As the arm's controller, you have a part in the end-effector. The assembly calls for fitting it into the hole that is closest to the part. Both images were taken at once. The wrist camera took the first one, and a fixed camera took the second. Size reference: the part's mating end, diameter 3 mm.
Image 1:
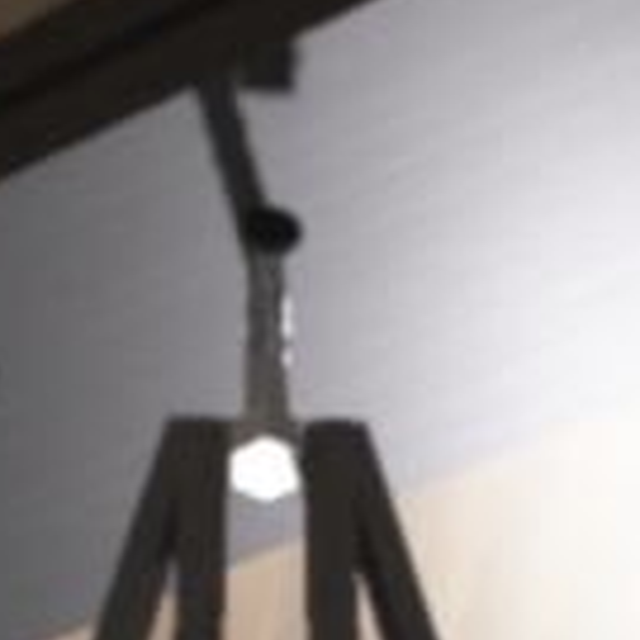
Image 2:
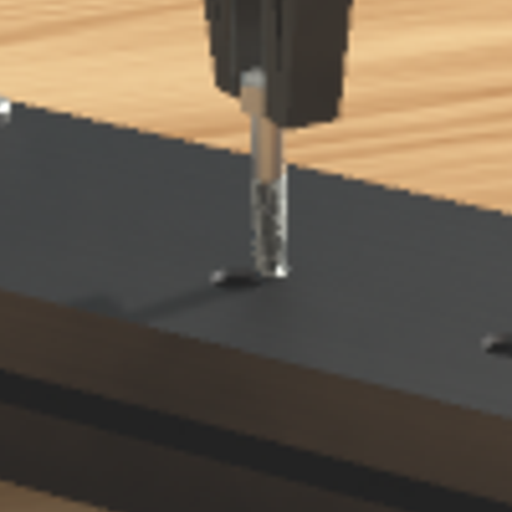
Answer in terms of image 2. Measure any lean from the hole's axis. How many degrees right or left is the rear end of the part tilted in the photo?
3° left.

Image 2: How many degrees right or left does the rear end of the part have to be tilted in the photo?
3° right.

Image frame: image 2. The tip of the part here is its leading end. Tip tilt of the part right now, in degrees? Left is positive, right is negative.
-3°

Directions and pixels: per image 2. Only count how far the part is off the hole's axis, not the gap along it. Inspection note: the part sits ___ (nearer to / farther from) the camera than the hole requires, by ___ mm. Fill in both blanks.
Farther from, 1.5 mm

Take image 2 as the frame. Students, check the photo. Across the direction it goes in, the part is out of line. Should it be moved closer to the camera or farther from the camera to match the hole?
Closer

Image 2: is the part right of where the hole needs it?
yes

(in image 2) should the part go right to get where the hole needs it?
no
